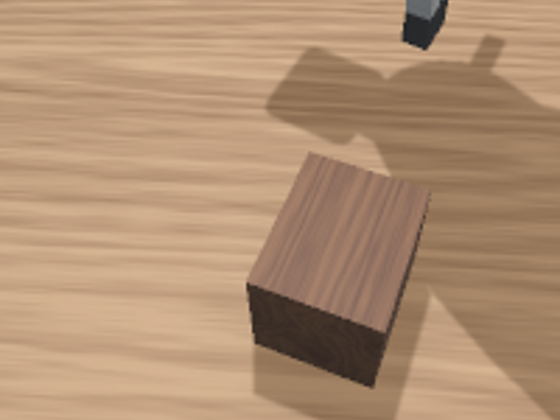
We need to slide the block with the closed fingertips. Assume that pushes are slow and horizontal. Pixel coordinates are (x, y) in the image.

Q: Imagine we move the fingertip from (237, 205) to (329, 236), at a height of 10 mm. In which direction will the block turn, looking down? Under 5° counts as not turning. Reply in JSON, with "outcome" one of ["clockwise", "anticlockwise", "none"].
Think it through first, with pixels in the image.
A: In the image, it goes mostly right.
The center of mass is at (340, 268). Projected to the push's height, it's at (339, 285).
The push's line passes above the center of mass.
Pushing right, above the center of mass, turns it clockwise.
Answer: {"outcome": "clockwise"}
